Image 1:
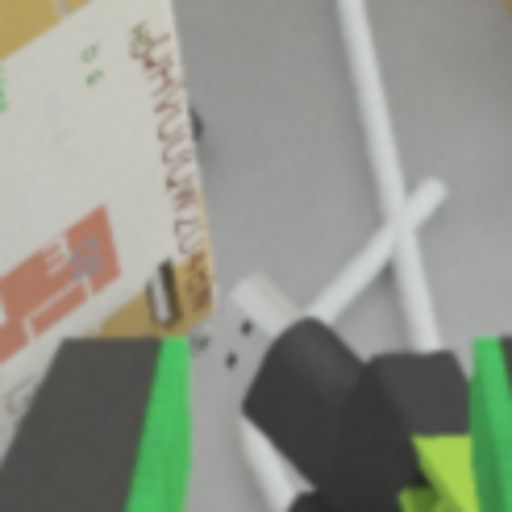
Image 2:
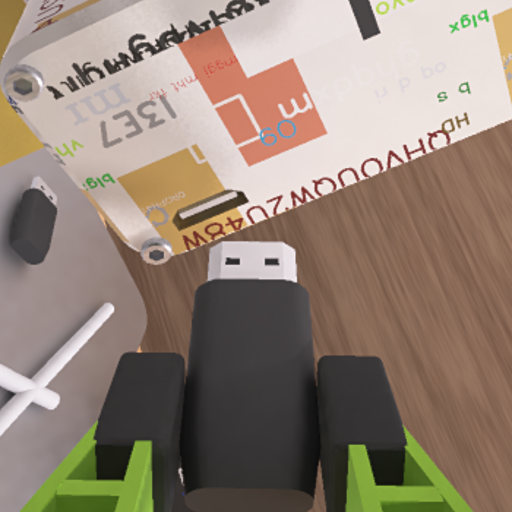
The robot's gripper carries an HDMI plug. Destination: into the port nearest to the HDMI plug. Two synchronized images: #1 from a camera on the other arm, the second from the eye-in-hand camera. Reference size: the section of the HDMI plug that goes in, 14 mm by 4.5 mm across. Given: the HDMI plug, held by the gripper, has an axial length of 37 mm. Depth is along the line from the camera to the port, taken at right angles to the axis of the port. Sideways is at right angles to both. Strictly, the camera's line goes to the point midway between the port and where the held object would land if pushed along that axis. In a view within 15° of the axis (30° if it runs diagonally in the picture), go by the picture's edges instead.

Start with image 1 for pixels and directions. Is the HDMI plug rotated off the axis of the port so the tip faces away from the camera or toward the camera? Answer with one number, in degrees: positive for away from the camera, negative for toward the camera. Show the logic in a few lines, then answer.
If it were straight, the HDMI plug would be seen about 61° from end-on
It's seen about 69° from end-on
Its tail end leans 69 - 61 = 8° away from the camera, so its tip points toward the camera
Answer: -8
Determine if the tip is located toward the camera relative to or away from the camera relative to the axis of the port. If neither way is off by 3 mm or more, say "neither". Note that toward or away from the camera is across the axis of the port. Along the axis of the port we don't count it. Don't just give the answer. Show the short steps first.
Image 1: tip at [228, 315], port at [163, 298]
Image 2: tip at [252, 249], port at [208, 208]
Let g be the gap along the axis, d the offset away from image 1's camera, and s the offset downward in image 1
s ≈ -4.1 mm
In image 1 it looks 7.4 mm out along the axis: 0.86 g + 0.5 d = 7.4
In image 2 it looks 6.6 mm across the axis (right is positive): -0.74 d - 0.68 s = 6.6
Solving: g = 11.6 mm, d = -5.2 mm
Answer: toward
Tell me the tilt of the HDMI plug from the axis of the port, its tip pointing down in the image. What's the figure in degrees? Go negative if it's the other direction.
-3
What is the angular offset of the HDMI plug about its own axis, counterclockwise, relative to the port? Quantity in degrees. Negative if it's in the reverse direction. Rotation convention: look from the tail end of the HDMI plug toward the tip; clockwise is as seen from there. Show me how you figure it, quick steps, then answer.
Across its tip, its midline runs from [216, 321] to [240, 309]
Matched to the port, that would run from [215, 325] to [242, 304]
So it's rolled about 24° clockwise
Answer: -24
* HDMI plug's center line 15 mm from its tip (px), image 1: [309, 396]
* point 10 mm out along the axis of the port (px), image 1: [213, 344]
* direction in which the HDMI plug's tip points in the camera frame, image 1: [-0.67, -0.67, 0.32]
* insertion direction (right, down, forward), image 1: [-0.67, -0.59, 0.44]
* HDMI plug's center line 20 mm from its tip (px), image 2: [251, 363]
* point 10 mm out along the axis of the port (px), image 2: [212, 249]
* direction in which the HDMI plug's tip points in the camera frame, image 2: [0.02, -0.59, 0.81]
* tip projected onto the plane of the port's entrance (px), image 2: [244, 202]
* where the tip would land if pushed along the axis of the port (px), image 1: [169, 261]
